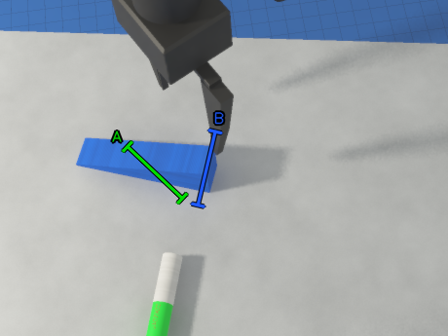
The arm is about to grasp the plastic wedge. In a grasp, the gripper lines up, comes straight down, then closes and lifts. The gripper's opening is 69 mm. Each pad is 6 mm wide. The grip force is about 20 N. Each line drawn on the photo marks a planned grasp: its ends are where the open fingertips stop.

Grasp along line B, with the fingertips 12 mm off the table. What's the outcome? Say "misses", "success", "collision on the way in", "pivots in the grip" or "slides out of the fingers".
success
